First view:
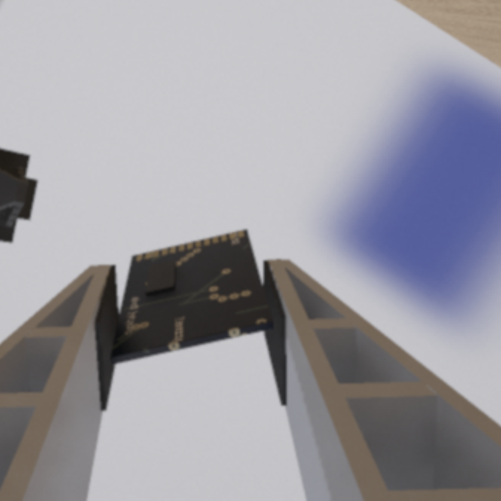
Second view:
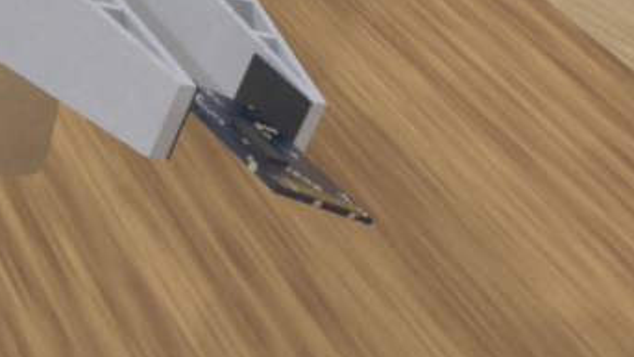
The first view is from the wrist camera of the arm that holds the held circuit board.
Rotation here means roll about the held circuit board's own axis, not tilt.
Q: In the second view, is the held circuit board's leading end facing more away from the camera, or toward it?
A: Toward
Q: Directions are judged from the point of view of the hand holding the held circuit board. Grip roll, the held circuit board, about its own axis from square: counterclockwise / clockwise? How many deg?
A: Counterclockwise, 11.9 deg
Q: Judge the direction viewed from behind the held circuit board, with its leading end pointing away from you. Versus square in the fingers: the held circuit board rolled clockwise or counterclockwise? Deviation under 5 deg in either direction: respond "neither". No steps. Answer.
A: Counterclockwise
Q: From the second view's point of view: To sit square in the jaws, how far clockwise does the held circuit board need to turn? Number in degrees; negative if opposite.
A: -11.9
